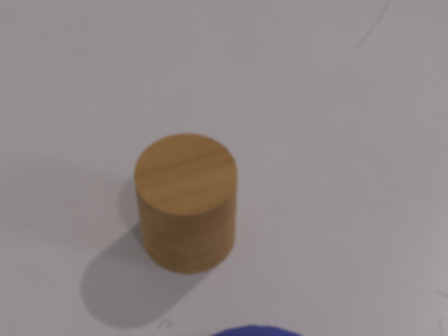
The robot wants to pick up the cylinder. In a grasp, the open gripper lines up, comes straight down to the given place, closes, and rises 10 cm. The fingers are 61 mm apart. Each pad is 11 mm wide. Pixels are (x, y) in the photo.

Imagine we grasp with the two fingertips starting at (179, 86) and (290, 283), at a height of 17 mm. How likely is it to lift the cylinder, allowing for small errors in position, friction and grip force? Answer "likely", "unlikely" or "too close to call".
too close to call
